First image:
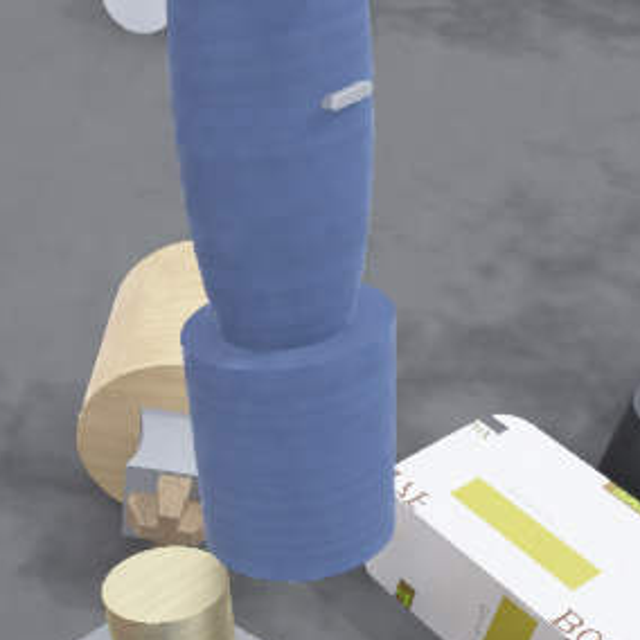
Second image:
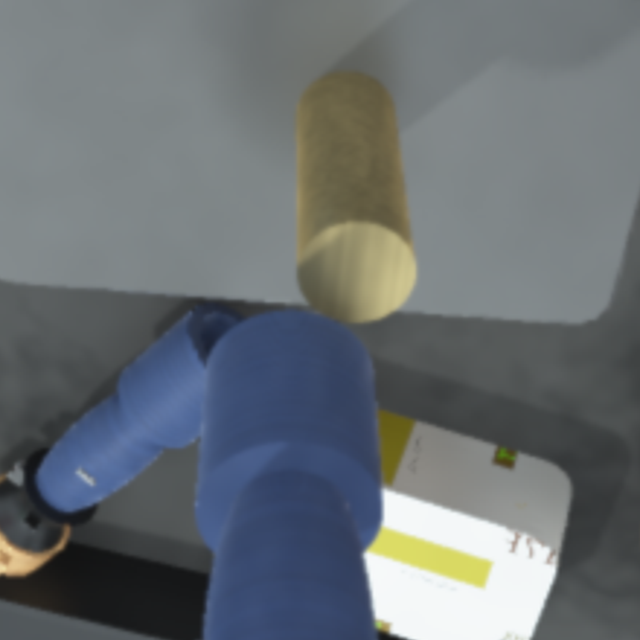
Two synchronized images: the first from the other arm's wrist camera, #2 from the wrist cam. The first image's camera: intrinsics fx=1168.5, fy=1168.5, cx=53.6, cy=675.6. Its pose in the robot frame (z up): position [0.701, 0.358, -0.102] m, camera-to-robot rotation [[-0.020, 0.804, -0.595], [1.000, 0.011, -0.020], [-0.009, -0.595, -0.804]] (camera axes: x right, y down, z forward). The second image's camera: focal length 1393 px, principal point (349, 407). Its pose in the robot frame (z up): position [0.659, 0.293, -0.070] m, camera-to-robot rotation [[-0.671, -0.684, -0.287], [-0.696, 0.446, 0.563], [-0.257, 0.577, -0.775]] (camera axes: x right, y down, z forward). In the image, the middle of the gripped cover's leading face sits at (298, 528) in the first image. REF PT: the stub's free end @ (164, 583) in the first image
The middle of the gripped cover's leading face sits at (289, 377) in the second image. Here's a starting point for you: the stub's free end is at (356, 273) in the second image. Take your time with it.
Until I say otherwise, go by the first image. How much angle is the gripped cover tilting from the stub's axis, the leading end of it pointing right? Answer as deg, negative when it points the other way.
0
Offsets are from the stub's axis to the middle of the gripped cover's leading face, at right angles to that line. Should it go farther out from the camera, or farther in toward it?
Farther in toward the camera, 3.5 mm.
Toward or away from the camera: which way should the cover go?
Toward the camera
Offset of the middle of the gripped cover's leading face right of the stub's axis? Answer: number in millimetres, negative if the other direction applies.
13.2
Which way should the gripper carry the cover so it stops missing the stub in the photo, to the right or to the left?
It should carry it to the left.
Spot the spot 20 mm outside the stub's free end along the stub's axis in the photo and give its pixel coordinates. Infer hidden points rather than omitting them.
(134, 395)
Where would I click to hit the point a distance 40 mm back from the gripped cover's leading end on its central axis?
(269, 76)
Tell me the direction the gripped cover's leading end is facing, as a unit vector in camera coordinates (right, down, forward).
[0.19, 0.76, 0.63]
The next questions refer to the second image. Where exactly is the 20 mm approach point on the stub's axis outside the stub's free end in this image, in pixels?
(364, 395)
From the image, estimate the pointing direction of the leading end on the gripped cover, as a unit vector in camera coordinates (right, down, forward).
[-0.04, -0.63, 0.78]
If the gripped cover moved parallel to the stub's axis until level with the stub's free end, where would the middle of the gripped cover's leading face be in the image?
(289, 367)
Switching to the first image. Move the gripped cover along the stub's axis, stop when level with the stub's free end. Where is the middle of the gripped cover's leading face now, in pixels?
(299, 544)
